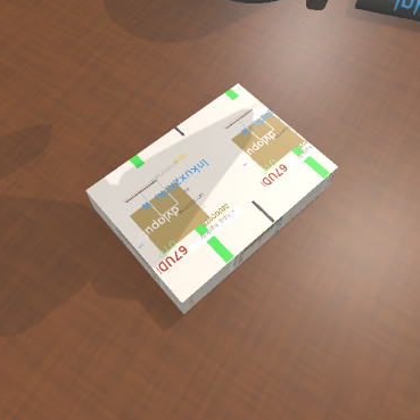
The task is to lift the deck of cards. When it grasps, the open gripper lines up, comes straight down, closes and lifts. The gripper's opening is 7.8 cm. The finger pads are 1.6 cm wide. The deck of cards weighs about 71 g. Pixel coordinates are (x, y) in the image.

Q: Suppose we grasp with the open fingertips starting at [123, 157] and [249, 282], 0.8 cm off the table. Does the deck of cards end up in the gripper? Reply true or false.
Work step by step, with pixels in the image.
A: Way in: clear.
The fingers overlap it by 0.9 cm from their tips.
Width at the pads: 6.0 cm
Once gripped, the pads press on it head-on.
Weight: about 71 g
Center of mass: [213, 188], 1.8 cm horizontally from the middle of where it's gripped
The pads can hold that.
Answer: true
